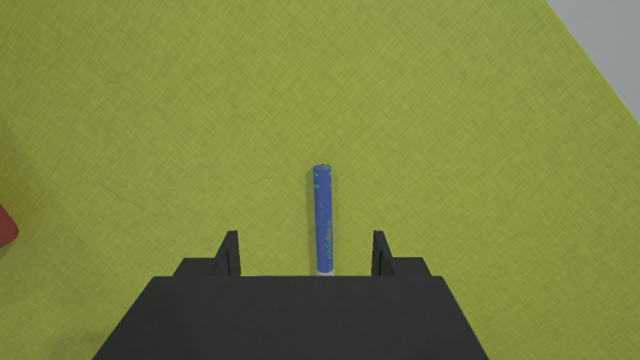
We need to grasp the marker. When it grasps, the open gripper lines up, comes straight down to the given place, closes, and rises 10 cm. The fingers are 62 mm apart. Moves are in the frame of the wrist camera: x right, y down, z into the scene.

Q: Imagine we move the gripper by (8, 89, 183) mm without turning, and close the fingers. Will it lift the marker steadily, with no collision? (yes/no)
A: yes

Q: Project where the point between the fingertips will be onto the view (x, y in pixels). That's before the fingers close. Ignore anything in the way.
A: (321, 303)

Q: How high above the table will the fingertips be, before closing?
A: 5 mm

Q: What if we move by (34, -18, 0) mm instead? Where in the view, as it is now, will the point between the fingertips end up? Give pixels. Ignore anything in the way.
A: (377, 213)

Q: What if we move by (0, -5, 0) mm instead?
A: (305, 240)
